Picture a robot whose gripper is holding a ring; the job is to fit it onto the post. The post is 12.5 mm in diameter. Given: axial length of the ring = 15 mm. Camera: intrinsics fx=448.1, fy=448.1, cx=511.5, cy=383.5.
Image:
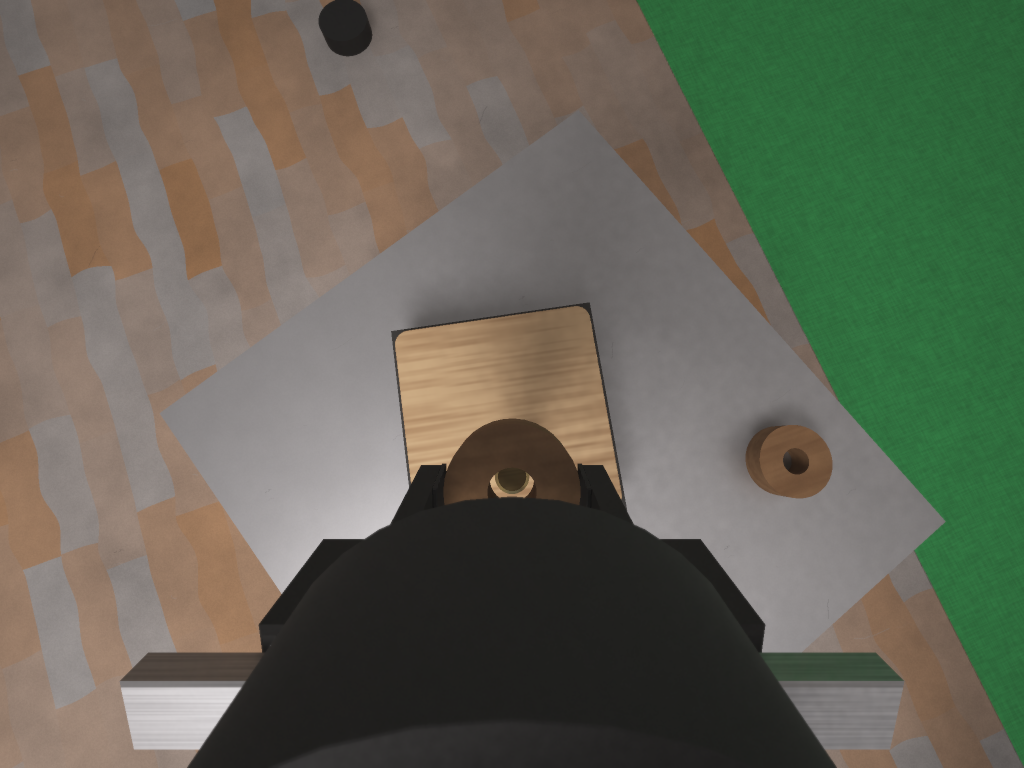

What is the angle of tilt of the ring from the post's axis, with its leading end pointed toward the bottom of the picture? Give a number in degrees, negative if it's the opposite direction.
-9

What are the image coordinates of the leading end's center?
(512, 479)

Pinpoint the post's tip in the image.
(512, 476)

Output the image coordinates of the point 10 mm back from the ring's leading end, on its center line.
(512, 487)

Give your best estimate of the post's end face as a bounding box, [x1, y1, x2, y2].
[497, 462, 526, 491]

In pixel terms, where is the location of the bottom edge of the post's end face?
(512, 491)

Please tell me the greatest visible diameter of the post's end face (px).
29

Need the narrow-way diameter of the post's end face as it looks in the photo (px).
28

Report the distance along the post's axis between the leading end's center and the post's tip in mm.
Unclear when looking along the axis: about 5 to 23 mm. A side view would help.

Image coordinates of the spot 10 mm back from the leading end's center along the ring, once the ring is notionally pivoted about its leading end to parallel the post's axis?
(511, 482)

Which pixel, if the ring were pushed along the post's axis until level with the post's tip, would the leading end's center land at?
(512, 476)
